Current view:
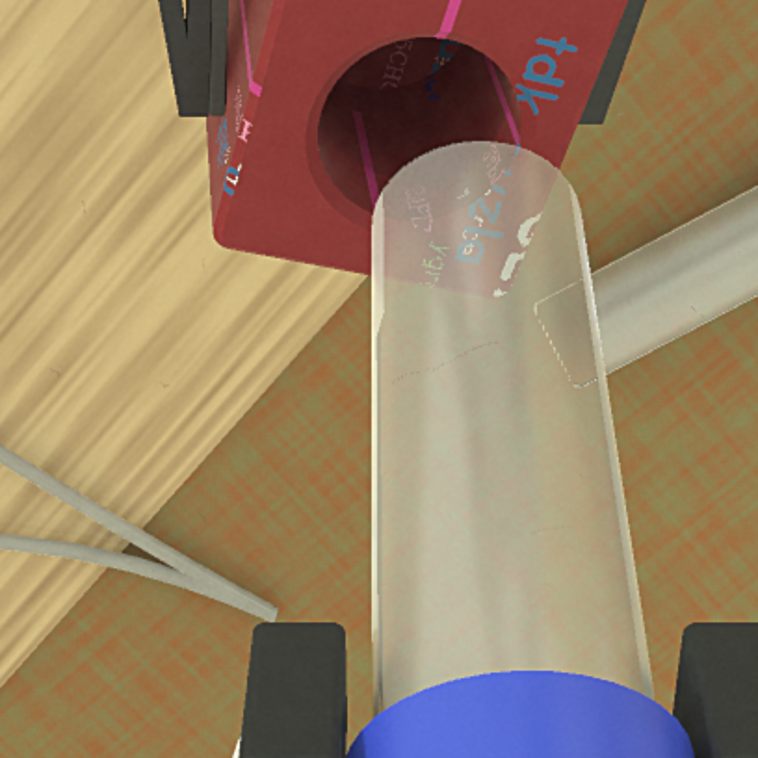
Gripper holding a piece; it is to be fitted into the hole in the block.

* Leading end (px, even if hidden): (475, 223)
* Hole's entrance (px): (421, 139)
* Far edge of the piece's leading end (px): (496, 292)
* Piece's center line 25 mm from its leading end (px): (486, 367)
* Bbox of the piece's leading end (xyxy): [382, 145, 569, 294]
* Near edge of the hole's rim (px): (395, 48)
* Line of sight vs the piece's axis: 37.9 degrees
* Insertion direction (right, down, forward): [-0.12, -0.63, 0.77]
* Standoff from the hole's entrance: 1.38 cm
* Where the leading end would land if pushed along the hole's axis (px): (458, 164)

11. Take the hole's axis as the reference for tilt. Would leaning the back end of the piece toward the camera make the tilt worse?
No

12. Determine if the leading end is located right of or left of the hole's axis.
Right

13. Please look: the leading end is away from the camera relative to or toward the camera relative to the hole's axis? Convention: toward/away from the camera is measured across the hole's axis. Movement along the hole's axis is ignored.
Away

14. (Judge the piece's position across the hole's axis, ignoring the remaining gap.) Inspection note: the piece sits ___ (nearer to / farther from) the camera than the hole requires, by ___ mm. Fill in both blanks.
Farther from, 5.0 mm

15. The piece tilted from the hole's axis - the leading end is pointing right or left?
Right

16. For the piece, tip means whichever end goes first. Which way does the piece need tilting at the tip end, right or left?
Left
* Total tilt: 8.5 degrees
